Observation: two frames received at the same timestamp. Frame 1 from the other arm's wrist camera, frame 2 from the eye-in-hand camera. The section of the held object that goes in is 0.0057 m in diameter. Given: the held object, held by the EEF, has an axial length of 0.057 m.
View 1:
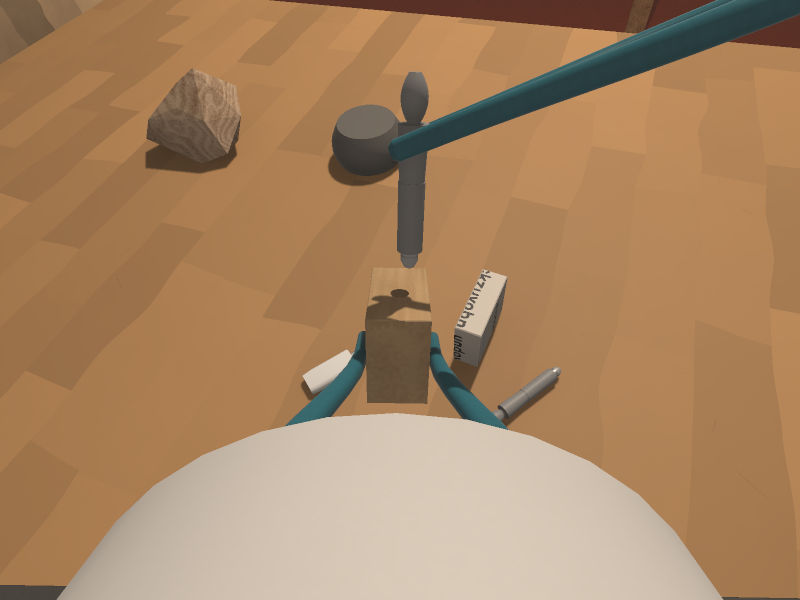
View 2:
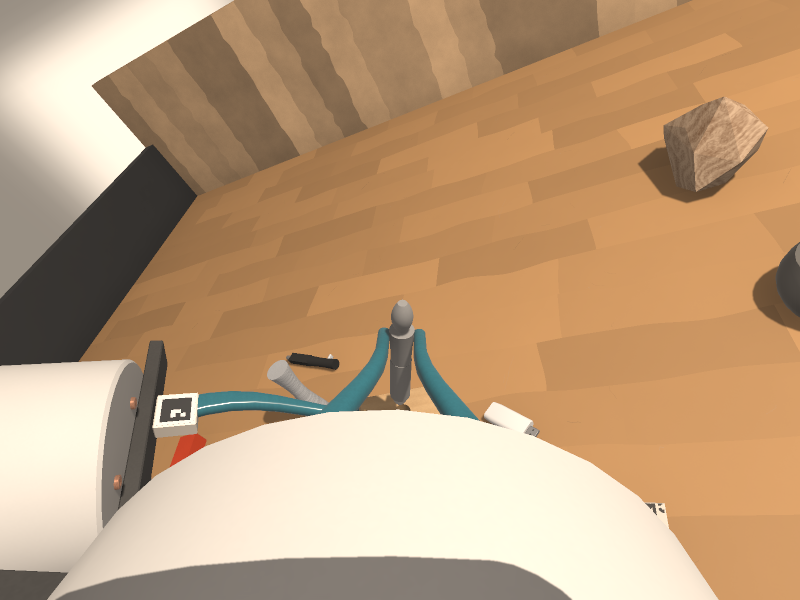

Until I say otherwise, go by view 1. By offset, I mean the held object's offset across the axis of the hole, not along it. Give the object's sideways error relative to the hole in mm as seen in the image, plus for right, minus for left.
+3.0 mm

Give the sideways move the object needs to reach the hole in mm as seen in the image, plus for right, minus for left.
-3.0 mm

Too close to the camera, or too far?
Too close.

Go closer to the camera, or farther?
Farther.
